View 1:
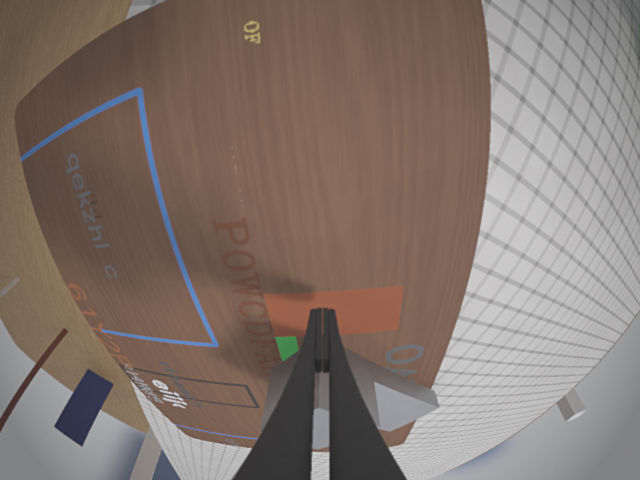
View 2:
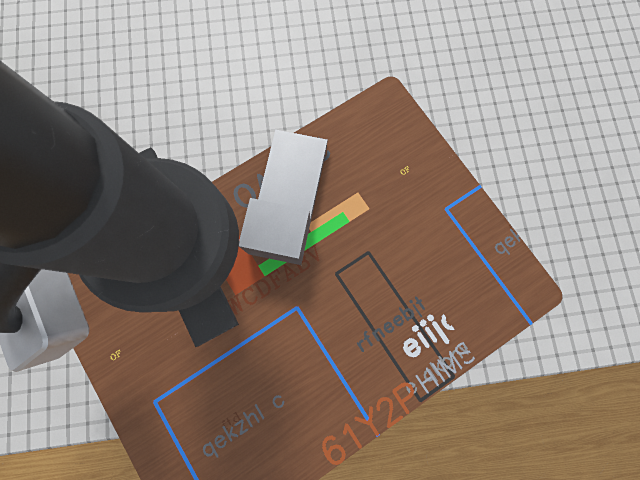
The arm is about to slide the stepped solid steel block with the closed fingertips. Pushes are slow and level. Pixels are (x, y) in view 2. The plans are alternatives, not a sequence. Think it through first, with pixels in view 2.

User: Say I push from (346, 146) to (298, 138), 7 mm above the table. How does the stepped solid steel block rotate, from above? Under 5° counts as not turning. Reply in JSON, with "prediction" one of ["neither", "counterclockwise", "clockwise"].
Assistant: Center of mass: (283, 209)
Looking along the push, its line passes 67 mm right of the center of mass.
Pushing on the right turns it counterclockwise.
Answer: {"prediction": "counterclockwise"}

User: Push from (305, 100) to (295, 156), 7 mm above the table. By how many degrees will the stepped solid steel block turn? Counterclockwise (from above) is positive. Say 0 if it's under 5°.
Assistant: Center of mass: (283, 209)
Looking along the push, its line passes 1 mm left of the center of mass.
That leaves almost no lever to turn it.
Answer: 0

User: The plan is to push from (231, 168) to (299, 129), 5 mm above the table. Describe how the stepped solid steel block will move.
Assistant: Center of mass: (283, 209)
Looking along the push, its line passes 59 mm left of the center of mass.
Pushing on the left turns it clockwise.
Answer: It slides, and turns clockwise by about 15° (seen from above).

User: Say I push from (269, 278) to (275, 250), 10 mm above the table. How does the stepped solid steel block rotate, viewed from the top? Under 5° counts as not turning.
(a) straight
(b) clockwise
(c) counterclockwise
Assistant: Center of mass: (283, 209)
Looking along the push, its line passes 1 mm right of the center of mass.
That leaves almost no lever to turn it.
Answer: a

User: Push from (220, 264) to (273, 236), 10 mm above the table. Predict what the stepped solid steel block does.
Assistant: Center of mass: (283, 209)
Looking along the push, its line passes 15 mm right of the center of mass.
Pushing on the right turns it counterclockwise.
Answer: It slides, and turns counterclockwise by about 10° (seen from above).

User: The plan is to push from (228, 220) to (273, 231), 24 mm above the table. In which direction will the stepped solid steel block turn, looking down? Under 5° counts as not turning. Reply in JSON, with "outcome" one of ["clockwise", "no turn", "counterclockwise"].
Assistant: Center of mass: (283, 209)
Looking along the push, its line passes 21 mm right of the center of mass.
Pushing on the right turns it counterclockwise.
Answer: {"outcome": "counterclockwise"}
